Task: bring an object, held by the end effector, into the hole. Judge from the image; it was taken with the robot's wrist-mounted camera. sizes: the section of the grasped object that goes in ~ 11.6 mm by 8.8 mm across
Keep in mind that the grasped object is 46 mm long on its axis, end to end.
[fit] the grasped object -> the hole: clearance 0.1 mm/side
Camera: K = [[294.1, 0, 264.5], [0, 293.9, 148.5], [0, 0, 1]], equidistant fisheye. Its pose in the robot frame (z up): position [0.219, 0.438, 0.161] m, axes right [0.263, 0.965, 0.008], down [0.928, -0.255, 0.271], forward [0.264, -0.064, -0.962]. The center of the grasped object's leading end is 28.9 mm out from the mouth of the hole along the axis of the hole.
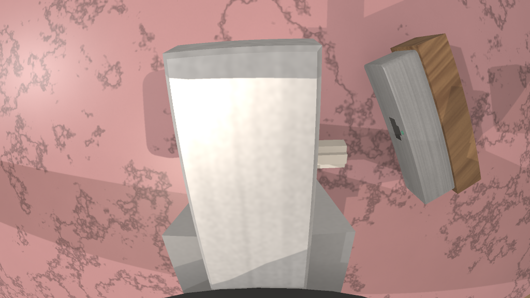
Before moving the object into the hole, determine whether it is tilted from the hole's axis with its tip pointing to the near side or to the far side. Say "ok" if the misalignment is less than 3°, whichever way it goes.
Far side

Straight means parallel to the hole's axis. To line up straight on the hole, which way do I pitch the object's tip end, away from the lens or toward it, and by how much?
Toward the lens, 9°

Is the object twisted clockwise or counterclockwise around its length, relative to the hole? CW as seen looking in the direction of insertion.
Clockwise

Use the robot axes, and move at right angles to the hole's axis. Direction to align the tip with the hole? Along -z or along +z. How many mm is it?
0.8 mm -z

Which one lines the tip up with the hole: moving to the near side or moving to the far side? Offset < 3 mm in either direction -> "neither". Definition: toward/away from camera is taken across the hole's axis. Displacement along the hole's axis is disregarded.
neither

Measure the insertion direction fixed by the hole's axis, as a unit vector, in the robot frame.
[-0.19, 0.98, 0.00]

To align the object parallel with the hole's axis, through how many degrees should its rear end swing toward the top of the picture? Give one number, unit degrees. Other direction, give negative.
-23

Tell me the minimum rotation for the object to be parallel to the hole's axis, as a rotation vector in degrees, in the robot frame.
[-1, 0, 24]

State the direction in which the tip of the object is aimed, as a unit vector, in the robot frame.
[0.23, 0.97, 0.02]

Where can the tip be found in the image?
(344, 153)

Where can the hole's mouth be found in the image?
(395, 128)

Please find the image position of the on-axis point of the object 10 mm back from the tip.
(324, 154)

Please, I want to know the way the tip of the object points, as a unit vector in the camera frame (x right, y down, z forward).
[1.00, -0.03, -0.02]

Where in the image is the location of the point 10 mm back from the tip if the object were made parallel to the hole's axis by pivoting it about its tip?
(325, 162)

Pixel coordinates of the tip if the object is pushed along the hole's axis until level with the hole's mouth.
(395, 128)

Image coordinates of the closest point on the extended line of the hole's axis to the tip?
(344, 153)
